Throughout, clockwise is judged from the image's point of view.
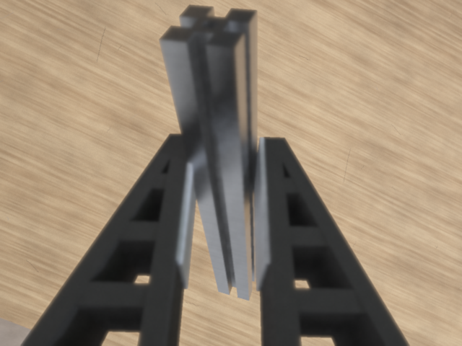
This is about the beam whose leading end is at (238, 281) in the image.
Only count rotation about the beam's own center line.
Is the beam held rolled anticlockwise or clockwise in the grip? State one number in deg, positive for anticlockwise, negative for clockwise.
-17

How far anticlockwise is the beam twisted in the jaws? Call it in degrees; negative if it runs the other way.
-17

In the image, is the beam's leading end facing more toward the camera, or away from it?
Away
